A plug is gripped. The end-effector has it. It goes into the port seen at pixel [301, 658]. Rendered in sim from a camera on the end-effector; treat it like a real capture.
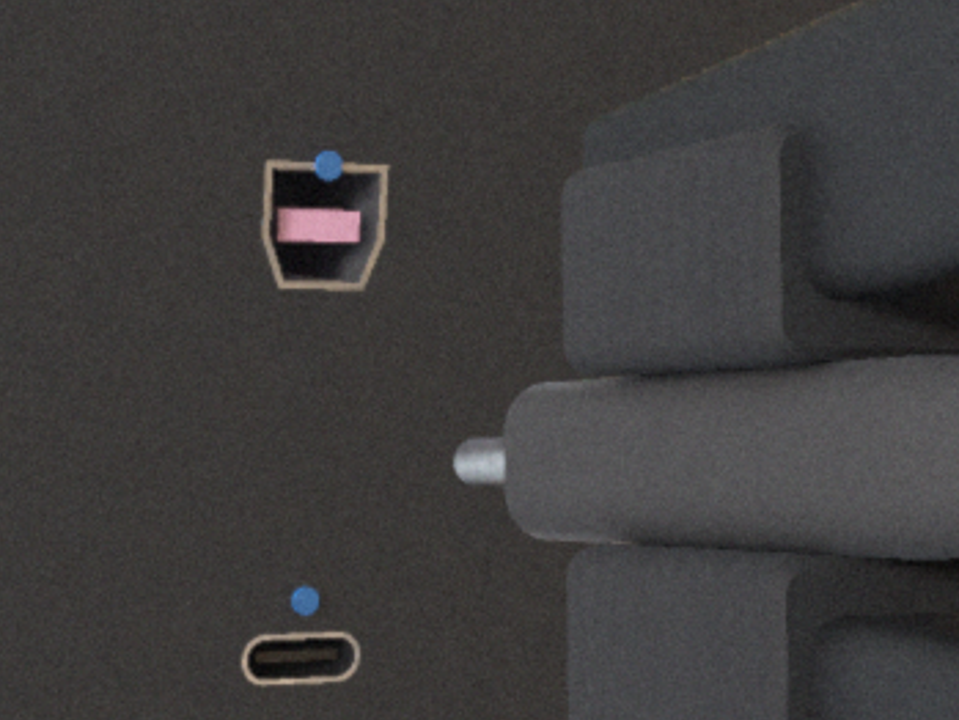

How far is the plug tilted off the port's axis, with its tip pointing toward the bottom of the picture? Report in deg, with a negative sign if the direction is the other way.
8
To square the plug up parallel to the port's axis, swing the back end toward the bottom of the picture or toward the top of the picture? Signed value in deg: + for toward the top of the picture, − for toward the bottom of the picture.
-8
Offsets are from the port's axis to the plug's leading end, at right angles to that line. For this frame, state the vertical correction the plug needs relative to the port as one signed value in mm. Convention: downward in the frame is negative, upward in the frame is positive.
-16 mm
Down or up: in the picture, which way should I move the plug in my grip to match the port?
down
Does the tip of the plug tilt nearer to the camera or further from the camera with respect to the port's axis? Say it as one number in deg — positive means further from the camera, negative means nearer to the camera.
3
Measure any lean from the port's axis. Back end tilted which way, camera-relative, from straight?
Toward the camera.
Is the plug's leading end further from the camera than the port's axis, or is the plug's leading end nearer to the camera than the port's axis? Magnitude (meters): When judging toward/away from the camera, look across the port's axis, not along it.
nearer, 0.014 m
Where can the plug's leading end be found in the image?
[520, 461]
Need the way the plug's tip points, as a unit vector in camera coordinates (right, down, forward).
[-0.33, 0.02, 0.94]
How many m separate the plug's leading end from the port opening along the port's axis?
0.040 m
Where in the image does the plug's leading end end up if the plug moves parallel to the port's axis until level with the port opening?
[216, 384]
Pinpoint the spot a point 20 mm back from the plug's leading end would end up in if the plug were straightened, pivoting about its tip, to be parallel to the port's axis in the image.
[761, 522]
